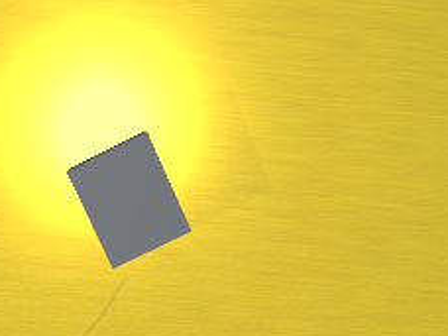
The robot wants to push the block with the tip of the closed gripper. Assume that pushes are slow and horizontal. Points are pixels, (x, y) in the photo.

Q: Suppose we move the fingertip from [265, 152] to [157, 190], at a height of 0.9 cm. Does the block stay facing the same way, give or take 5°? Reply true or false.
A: true
